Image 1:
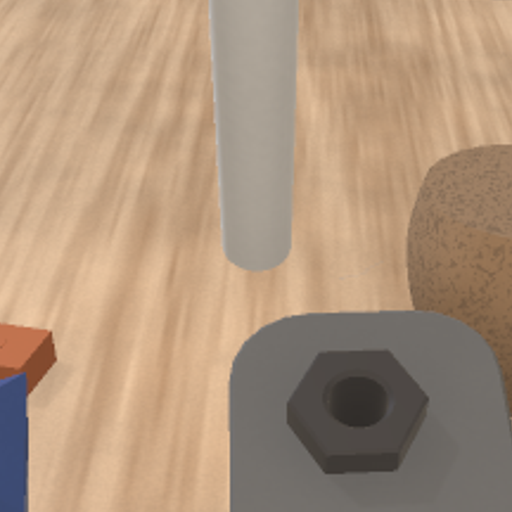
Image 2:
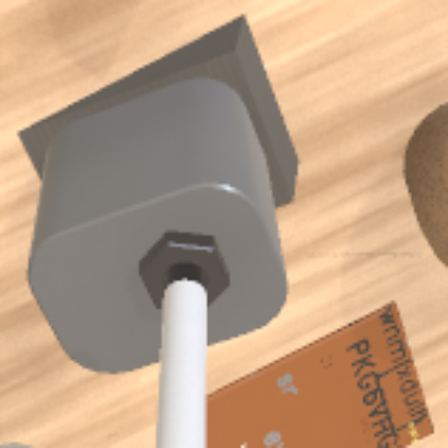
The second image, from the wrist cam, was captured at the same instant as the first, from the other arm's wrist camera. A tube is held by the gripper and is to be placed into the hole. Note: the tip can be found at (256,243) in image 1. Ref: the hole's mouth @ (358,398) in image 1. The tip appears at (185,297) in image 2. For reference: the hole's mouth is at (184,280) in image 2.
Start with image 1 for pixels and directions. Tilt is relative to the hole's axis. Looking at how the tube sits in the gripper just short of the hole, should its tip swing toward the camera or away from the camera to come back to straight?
Its tip should swing 2.9° toward the camera.
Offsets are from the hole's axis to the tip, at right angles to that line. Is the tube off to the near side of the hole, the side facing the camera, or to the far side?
far
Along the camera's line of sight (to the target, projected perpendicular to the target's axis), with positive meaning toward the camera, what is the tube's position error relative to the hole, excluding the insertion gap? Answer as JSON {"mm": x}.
{"mm": -3}
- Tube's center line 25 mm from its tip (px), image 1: (254,41)
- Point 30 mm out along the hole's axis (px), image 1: (374,218)
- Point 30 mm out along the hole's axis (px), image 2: (189,383)
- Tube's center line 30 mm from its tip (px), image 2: (181,425)
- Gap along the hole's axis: 23 mm
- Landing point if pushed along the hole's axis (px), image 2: (182,224)
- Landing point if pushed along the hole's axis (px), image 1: (262,375)
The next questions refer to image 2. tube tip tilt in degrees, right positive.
2.5
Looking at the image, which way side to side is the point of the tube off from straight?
Right
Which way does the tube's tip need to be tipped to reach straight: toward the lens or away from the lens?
Away from the lens, by 2.2°.
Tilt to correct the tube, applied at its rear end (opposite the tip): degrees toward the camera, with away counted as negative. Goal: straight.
2.2°
